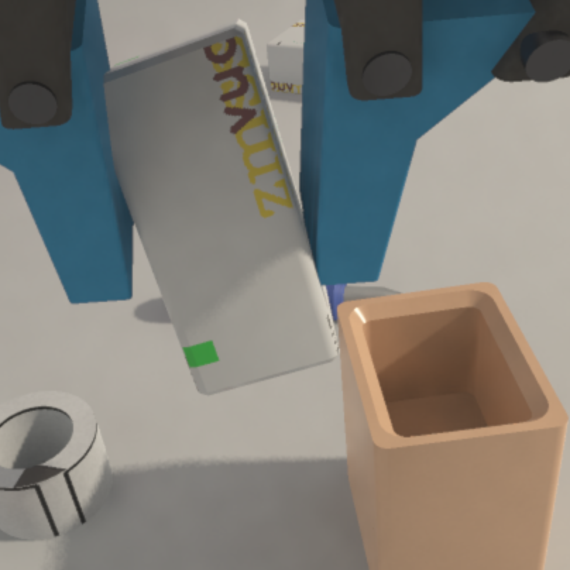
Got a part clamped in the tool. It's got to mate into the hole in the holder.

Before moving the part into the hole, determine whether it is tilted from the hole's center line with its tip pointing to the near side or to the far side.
Near side
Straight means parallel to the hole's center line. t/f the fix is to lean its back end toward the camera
true
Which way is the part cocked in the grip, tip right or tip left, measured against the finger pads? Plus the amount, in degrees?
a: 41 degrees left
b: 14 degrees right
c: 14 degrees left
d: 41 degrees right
b
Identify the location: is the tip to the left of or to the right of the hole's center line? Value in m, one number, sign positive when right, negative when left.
-0.0247
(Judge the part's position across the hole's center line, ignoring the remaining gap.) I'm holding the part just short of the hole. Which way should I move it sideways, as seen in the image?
Right.
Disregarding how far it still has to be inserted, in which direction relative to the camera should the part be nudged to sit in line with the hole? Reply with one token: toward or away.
away
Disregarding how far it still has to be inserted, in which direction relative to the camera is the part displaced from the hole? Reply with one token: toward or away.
toward
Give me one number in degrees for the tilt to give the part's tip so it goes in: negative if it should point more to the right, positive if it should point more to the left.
+12°
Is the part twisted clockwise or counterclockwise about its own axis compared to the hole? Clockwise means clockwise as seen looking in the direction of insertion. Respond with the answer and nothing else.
Clockwise
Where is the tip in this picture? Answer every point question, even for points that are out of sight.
(268, 339)
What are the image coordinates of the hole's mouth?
(440, 356)
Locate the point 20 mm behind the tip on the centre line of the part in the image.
(224, 207)
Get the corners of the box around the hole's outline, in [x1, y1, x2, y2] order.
[359, 295, 537, 428]
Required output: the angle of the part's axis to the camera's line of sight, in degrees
68
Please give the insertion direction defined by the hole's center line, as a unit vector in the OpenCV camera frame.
[0.16, 0.78, 0.61]
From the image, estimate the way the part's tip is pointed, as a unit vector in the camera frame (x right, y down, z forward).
[0.32, 0.88, 0.35]
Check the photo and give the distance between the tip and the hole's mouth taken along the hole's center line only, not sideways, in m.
0.0122
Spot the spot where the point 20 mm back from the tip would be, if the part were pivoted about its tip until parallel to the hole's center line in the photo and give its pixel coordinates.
(252, 217)
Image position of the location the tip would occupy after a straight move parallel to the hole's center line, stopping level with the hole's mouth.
(276, 402)
